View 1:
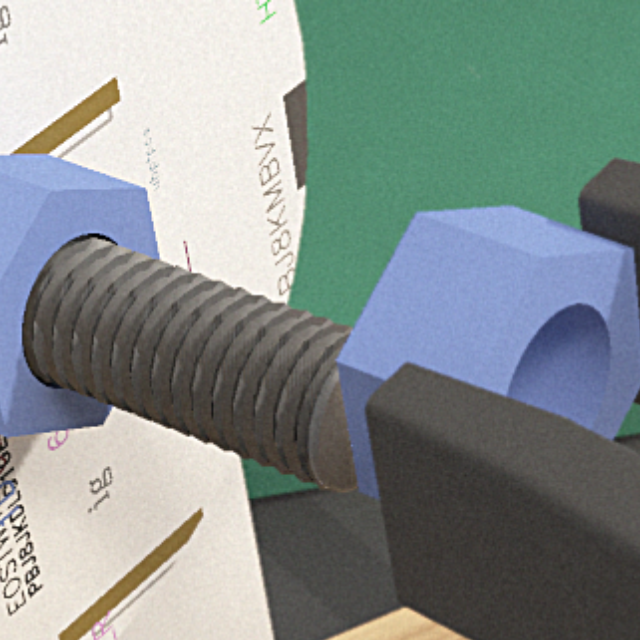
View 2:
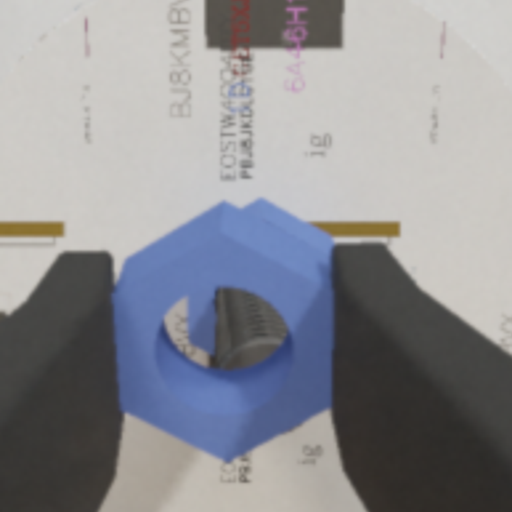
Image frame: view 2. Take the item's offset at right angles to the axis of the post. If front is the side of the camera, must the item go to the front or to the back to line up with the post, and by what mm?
To the back, 17.8 mm.
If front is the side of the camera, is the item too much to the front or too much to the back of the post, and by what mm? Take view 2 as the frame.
Too much to the front, 17.8 mm.
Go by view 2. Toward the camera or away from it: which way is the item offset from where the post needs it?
Toward
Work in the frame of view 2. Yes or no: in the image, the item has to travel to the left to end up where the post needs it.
No
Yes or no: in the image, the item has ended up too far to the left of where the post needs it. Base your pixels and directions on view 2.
Yes
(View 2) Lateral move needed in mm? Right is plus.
5.1 mm
